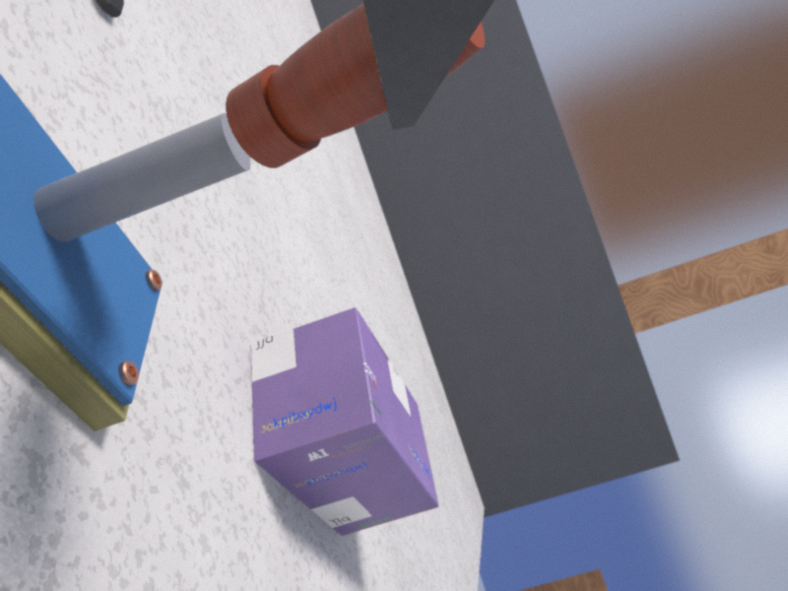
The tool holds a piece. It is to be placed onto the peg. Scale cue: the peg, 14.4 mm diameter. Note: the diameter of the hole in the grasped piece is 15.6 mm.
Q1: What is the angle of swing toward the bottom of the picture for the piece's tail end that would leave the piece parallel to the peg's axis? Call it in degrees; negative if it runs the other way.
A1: 7

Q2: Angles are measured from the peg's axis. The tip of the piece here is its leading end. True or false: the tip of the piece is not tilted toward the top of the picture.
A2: True

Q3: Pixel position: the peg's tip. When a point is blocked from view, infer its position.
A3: (236,141)

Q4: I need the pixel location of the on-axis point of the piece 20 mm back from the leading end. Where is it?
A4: (328,86)

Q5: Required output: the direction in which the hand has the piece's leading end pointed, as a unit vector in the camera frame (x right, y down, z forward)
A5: [-0.82, 0.30, 0.48]

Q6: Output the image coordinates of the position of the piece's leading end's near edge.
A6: (234,139)

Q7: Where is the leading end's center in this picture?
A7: (257,128)

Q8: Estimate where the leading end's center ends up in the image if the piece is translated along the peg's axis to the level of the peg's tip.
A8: (218,143)

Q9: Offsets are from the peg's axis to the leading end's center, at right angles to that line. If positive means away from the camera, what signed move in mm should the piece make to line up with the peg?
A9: +13.3 mm

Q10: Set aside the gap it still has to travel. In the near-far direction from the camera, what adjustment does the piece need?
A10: Move it farther from the camera.

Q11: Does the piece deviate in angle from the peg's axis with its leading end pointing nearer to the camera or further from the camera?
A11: further

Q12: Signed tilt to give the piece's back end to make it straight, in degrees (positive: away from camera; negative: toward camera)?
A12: +19°

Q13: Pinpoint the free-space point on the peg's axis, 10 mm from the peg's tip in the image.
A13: (274,126)
